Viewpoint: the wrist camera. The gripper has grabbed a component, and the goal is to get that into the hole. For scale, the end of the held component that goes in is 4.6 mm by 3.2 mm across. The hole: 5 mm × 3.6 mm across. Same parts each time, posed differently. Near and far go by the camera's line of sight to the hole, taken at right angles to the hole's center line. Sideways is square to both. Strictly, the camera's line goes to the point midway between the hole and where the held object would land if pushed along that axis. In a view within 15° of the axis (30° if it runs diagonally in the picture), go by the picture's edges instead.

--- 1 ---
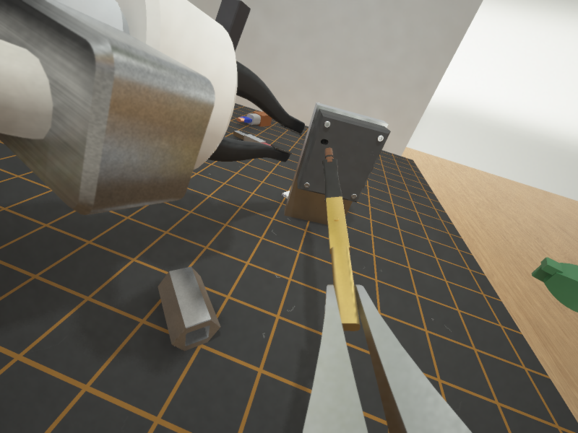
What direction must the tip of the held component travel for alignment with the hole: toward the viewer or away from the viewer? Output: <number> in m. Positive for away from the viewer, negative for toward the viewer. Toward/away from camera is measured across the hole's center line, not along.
0.0010
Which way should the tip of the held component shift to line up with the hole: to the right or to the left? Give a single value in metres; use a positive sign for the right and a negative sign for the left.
-0.0005
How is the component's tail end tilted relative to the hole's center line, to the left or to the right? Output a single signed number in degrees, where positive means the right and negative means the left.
-7

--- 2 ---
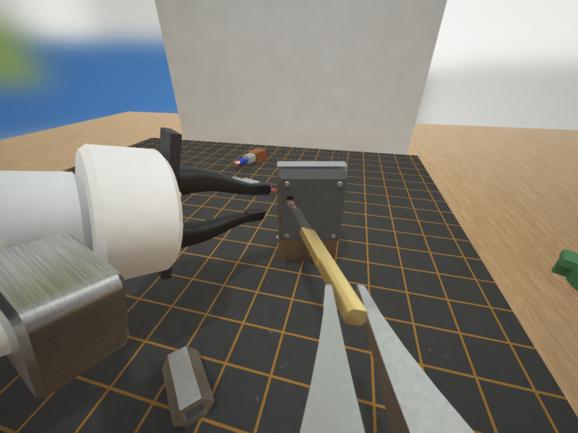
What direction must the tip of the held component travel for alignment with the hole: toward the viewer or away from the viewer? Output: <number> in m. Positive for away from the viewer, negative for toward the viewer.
0.0033
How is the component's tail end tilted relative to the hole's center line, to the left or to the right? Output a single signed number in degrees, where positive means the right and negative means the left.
10

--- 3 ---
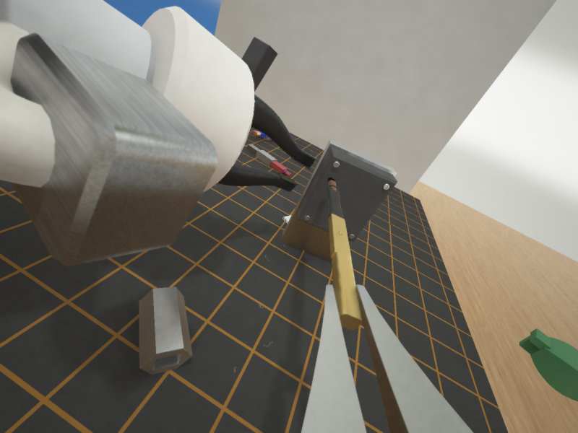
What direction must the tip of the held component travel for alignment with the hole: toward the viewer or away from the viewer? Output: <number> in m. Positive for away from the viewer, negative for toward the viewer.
0.0009
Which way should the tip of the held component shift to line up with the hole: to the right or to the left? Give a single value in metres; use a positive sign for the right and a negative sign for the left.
-0.0006
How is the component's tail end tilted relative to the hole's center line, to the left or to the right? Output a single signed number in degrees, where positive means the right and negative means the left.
0

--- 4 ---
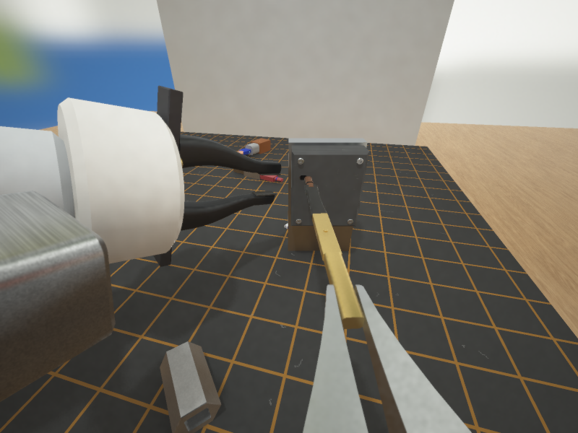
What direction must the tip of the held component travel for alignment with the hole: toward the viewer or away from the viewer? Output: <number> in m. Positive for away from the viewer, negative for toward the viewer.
-0.0008
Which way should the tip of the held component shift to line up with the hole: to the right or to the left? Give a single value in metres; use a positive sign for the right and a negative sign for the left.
-0.0028
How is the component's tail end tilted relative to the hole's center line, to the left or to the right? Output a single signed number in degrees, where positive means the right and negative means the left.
3

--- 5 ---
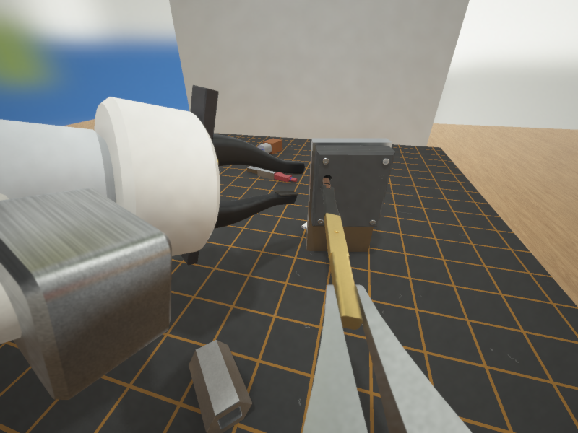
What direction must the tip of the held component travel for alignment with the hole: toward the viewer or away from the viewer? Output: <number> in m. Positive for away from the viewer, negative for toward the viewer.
-0.0009
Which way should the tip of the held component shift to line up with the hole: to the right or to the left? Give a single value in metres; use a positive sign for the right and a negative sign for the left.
0.0014
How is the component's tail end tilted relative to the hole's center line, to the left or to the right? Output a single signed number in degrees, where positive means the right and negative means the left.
-2

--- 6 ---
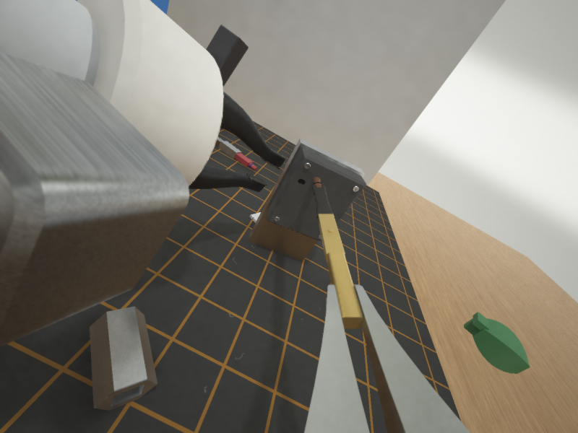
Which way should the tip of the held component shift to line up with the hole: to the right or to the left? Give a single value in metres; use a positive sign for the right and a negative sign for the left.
-0.0096
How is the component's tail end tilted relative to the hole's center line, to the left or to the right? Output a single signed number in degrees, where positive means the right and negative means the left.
-1

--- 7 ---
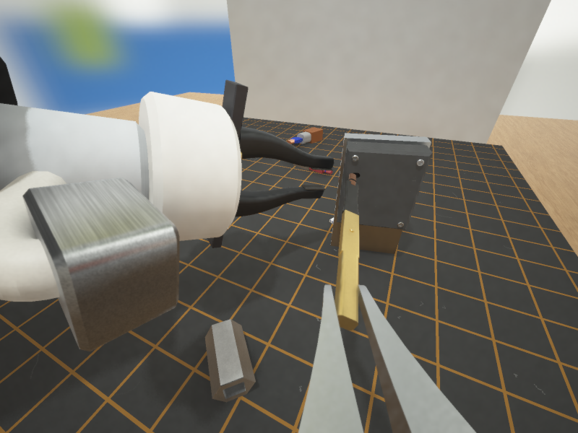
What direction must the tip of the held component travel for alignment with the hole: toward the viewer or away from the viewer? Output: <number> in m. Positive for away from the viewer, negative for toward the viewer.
0.0004
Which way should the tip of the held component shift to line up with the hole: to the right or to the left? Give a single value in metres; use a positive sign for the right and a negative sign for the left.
0.0020
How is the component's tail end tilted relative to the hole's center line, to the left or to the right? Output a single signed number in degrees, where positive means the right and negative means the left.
-2

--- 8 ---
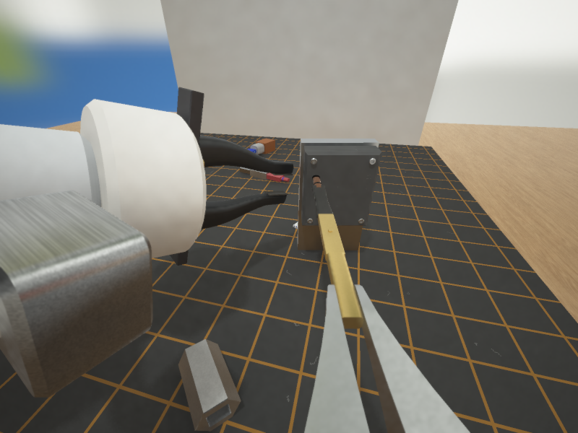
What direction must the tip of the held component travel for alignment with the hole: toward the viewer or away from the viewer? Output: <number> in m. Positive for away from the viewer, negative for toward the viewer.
0.0000
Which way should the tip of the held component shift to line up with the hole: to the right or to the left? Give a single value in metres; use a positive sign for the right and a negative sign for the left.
0.0000
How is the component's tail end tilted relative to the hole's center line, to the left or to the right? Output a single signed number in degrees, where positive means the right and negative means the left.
0
